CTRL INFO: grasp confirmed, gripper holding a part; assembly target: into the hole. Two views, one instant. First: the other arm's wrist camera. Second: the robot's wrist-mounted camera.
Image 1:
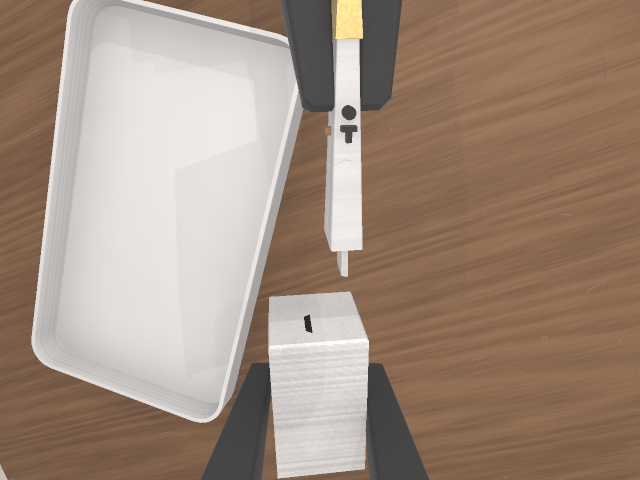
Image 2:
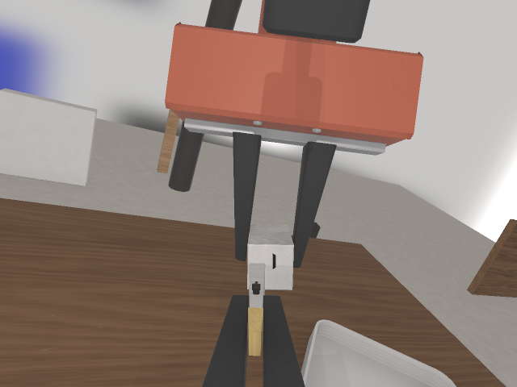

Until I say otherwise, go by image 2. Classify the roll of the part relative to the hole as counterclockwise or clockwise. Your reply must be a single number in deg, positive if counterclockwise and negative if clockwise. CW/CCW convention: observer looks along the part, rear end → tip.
0
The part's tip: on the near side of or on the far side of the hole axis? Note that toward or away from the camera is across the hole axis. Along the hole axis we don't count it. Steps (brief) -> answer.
Image 2: tip at [257, 271], hole at [274, 261]
Image 1: tip at [341, 269], hole at [307, 323]
Let g be the gap along the axis, d the offset away from image 2's camera, and s the offset to the right in image 2
s ≈ -9.4 mm
In image 2 it looks 4.2 mm out along the axis: 0.35 g + 0.93 d + 0.06 s = 4.2
In image 1 it looks 13.7 mm out along the axis: 0.84 g + 0.53 d - 0.06 s = 13.7
Solving: g = 16.3 mm, d = -1.0 mm
Final answer: near side
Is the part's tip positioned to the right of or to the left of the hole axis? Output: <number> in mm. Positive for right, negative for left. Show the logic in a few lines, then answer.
Tip at [257, 271], hole at [274, 261]
Gap along the axis ≈ 16.2 mm
Pushed straight in, it lands at [257, 260]
Its miss has a component of 16.6 px left
Scale that way ≈ 1.77 px/mm
Offset = 16.6 / 1.77 = 9.4 mm
Final answer: -9.4
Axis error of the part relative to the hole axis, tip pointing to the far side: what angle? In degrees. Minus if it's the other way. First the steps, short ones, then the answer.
If it were straight, the part would be seen about 22° from end-on
It's seen about 19° from end-on
Its rear end leans 22 - 19 = 3° to the near side, so its tip points to the far side
Final answer: 3
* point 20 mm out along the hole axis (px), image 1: [305, 257]
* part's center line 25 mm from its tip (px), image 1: [343, 177]
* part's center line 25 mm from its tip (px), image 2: [256, 290]
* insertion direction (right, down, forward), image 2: [0.01, -0.16, 0.99]
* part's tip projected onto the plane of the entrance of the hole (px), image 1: [341, 322]
